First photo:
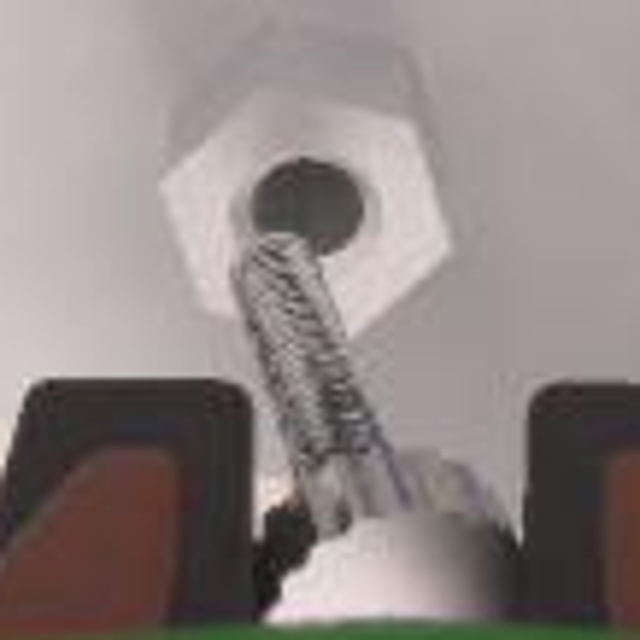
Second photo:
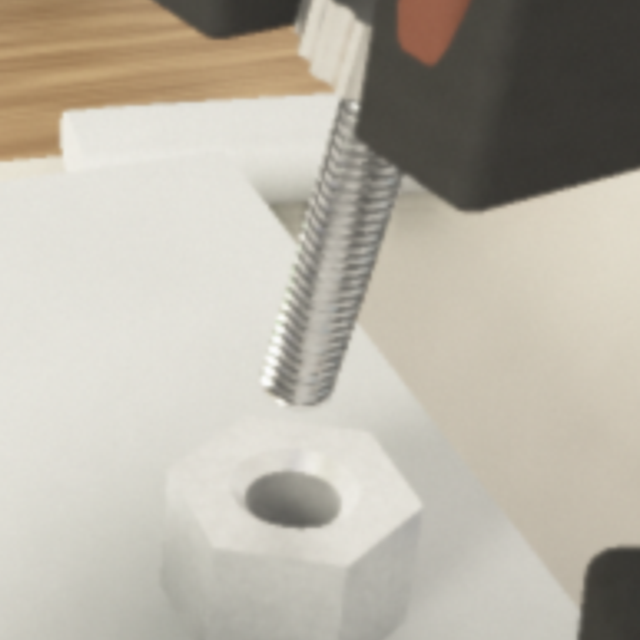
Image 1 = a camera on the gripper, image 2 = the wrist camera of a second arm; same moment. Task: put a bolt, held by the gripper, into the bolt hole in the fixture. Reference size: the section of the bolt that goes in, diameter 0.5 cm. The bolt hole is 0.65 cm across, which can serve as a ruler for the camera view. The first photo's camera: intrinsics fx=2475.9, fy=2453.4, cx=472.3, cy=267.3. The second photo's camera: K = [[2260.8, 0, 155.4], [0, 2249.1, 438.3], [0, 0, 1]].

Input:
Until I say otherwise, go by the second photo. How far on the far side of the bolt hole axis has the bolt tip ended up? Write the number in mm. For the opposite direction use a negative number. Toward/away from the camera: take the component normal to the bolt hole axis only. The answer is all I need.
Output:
1.5
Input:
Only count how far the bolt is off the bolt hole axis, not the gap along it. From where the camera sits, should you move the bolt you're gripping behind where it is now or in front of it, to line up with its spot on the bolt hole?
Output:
In front
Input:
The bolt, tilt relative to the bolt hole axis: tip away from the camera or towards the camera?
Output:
Away
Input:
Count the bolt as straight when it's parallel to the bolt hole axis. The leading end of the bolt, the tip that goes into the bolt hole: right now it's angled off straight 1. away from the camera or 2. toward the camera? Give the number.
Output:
1
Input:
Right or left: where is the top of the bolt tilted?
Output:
right
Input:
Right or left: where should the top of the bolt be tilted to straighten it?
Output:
left
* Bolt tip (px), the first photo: (272, 270)
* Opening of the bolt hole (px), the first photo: (306, 217)
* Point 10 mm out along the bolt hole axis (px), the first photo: (299, 305)
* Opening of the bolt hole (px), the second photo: (294, 487)
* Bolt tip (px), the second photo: (295, 385)
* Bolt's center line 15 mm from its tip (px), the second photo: (349, 213)
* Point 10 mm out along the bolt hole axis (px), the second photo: (307, 363)
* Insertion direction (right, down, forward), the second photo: [-0.05, 0.80, 0.60]
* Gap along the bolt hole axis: 7.1 mm
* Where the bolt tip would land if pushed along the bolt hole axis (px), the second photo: (286, 472)
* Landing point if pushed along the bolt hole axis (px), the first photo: (278, 209)
